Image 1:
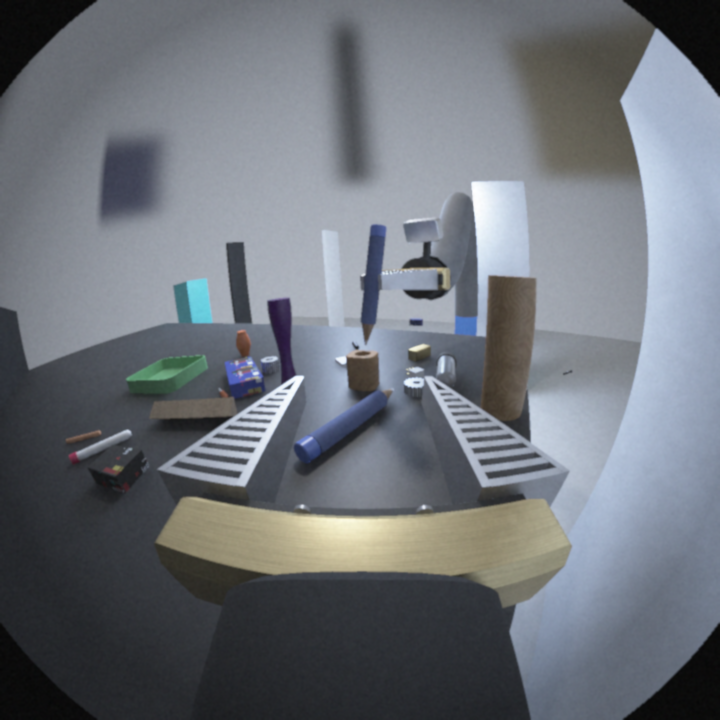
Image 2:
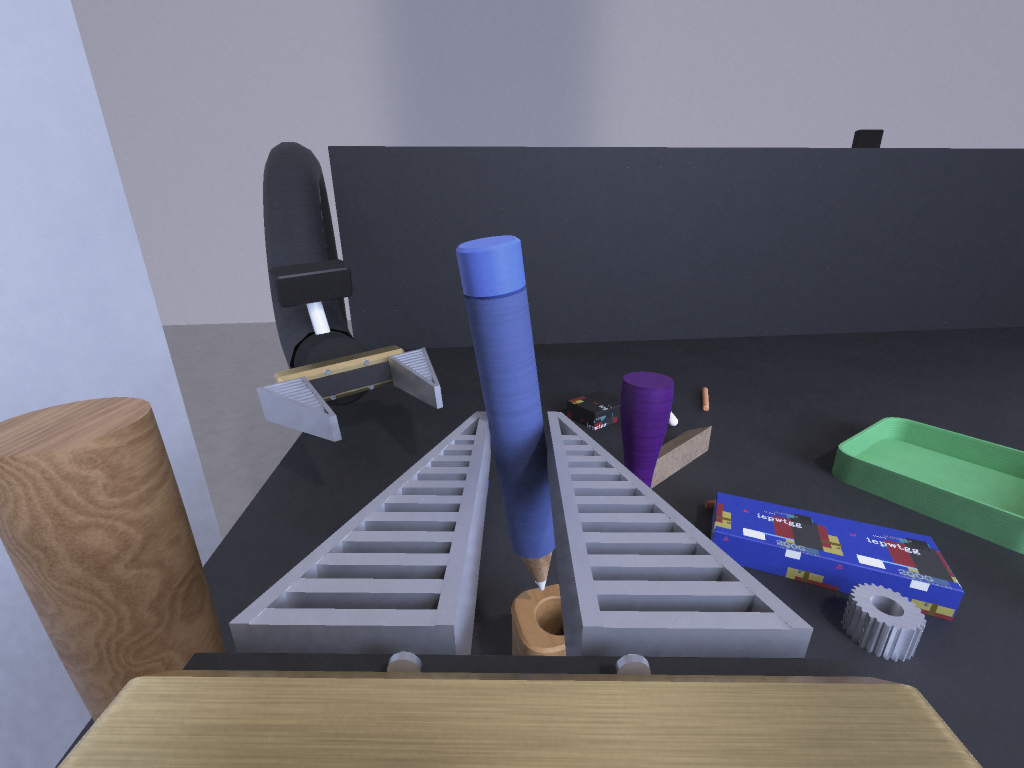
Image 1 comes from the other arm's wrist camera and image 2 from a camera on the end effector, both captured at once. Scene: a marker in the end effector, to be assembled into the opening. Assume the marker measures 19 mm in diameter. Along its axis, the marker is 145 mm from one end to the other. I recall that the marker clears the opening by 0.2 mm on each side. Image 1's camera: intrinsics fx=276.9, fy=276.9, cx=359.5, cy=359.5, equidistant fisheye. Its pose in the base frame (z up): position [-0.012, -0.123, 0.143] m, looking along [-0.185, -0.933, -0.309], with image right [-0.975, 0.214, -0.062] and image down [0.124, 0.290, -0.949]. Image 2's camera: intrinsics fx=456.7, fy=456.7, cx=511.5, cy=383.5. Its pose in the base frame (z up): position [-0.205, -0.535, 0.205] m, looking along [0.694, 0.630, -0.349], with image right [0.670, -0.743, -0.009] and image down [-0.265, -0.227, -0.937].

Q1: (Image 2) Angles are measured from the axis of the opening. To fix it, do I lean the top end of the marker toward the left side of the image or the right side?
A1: Right side
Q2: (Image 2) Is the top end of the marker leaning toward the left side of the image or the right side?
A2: Left side
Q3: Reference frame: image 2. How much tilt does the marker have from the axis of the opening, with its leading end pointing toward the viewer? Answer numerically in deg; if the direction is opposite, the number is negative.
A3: -7
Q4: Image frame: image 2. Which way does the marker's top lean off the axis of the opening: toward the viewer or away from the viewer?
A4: Toward
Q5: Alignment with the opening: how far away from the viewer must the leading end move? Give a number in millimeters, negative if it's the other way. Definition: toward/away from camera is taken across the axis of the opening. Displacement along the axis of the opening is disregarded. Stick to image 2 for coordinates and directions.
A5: -2.0
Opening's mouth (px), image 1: x=362, y=353
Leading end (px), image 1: x=365, y=345
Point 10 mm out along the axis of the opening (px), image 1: x=362, y=345
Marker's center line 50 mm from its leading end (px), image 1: x=370, y=304
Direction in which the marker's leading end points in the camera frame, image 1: [-0.10, 0.95, 0.30]
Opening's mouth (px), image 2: x=558, y=614
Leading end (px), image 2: x=542, y=588
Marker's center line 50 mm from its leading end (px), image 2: x=527, y=497
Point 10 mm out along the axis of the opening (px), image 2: x=558, y=596
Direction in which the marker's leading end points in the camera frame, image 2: [0.14, 0.89, 0.44]
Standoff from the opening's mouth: 11.9 mm
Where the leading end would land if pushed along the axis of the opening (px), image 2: x=541, y=609
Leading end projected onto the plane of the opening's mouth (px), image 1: x=366, y=354
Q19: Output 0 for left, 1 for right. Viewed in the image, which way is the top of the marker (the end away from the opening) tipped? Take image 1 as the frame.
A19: 1
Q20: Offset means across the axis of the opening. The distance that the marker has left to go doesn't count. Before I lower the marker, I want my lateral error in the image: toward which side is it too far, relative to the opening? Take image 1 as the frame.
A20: The right.
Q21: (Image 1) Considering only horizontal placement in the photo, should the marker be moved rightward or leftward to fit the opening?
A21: It should be moved leftward.
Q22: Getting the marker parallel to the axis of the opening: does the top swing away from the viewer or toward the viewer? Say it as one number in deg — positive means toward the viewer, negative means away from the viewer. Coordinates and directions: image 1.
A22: 0
